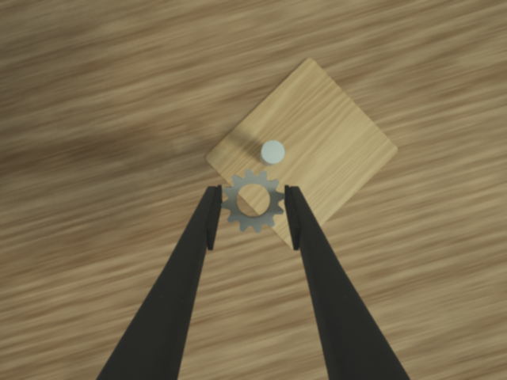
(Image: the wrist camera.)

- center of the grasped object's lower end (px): [253, 199]
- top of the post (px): [273, 151]
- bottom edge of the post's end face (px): [273, 163]
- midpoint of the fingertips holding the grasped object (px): [253, 193]
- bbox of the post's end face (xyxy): [261, 140, 284, 163]
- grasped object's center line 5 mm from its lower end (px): [253, 200]
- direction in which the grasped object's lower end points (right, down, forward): [0.00, -0.01, 1.00]

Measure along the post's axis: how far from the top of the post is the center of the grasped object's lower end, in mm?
Hard to tell from nearly end-on: about 19 to 39 mm. A look from the side would help.
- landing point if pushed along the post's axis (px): [253, 196]

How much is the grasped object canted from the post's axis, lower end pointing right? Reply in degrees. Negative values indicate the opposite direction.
0

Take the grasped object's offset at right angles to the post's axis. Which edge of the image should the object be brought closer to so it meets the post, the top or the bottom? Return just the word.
top

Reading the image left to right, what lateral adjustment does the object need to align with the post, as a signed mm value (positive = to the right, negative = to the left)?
+10.4 mm

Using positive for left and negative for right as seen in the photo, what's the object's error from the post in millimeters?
+10.4 mm
